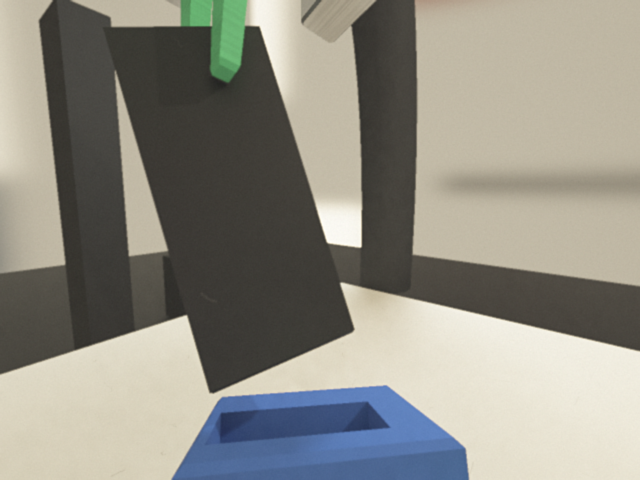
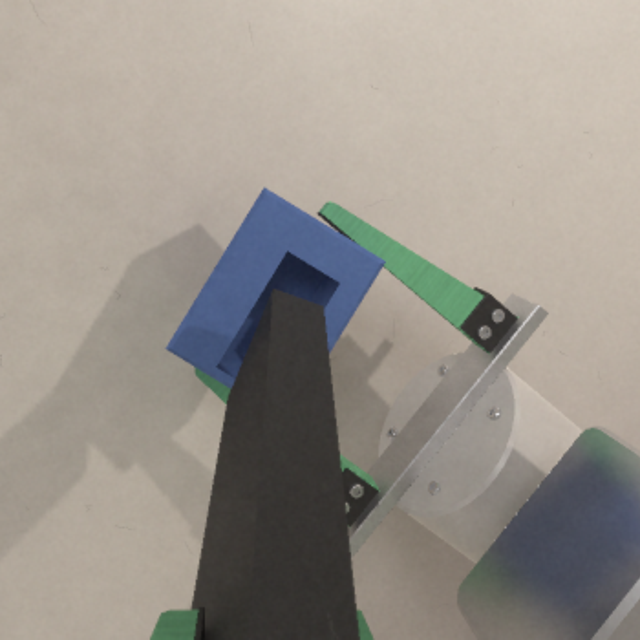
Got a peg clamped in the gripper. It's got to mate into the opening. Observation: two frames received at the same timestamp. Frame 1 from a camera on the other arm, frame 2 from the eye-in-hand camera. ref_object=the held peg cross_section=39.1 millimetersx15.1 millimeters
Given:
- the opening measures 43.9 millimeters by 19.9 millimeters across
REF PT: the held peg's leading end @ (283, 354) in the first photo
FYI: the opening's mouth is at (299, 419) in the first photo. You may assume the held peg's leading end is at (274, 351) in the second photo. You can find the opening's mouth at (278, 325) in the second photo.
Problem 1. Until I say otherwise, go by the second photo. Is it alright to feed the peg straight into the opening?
No. Swing the peg's back end 3.4 degrees right and 17.6 degrees up in the image, pivoting on its tip. Twist it 10.9 degrees clockwise, as seen from its back end. Move the peg 0.0017 m right and 0.0038 m up in the image. Then guide it straight in.
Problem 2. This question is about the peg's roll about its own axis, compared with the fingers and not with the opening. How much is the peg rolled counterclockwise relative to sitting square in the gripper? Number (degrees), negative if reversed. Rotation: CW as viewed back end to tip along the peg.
-20.8
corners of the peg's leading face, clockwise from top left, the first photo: (213, 377), (334, 326), (352, 332), (213, 393)
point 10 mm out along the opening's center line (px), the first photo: (298, 379)
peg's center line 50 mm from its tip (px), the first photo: (231, 182)
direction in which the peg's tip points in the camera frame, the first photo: [0.30, 0.95, -0.04]
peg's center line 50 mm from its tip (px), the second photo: (266, 493)
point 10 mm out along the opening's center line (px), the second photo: (279, 333)
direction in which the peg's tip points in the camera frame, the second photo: [0.06, -0.31, 0.95]
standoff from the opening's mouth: 0.0167 m
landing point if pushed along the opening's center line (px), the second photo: (272, 336)
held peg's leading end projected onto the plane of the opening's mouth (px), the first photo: (283, 421)
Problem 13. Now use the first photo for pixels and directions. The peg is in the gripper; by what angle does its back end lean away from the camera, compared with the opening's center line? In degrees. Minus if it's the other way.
-7.2
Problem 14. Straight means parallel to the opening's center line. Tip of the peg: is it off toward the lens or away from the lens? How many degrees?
Away from the lens, 7.2°
